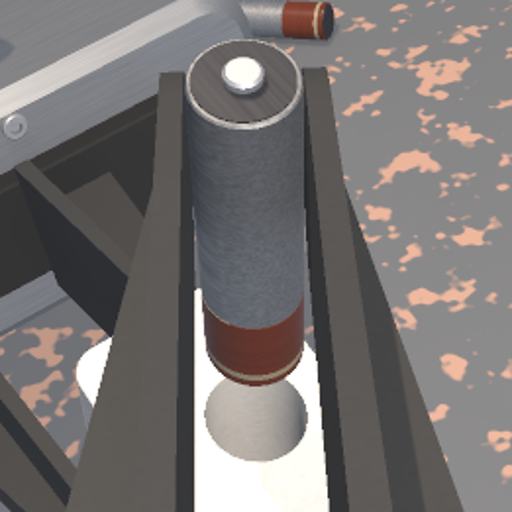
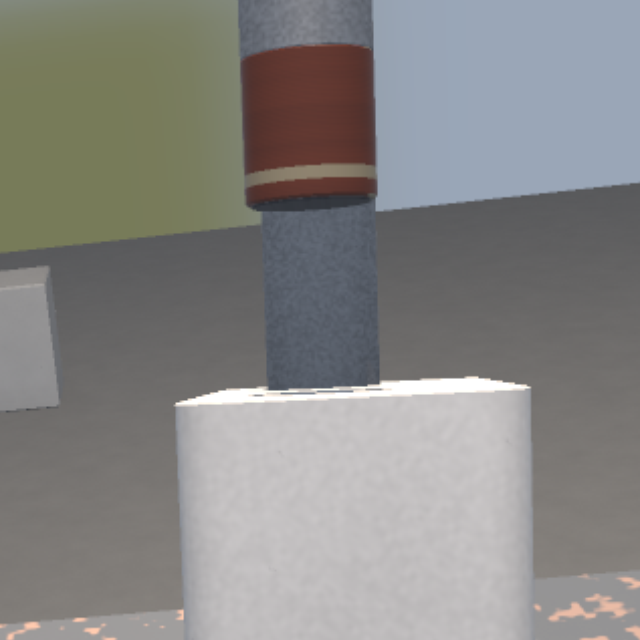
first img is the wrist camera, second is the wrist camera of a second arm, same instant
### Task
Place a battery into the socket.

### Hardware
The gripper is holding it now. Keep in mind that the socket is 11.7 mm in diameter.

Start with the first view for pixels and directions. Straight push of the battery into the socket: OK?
Yes. It's lined up and straight, so slide it straight in.
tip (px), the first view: (254, 344)
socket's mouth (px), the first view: (255, 415)
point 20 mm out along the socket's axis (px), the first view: (251, 320)
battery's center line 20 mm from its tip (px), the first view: (249, 237)
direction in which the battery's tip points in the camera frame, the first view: [0.15, 0.69, 0.71]
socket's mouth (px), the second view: (319, 392)
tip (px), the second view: (311, 205)
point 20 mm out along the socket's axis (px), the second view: (311, 141)
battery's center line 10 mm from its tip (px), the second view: (307, 77)
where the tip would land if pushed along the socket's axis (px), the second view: (316, 392)
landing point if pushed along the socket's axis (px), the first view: (257, 414)

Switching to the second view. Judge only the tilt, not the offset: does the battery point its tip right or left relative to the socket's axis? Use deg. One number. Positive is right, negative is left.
0
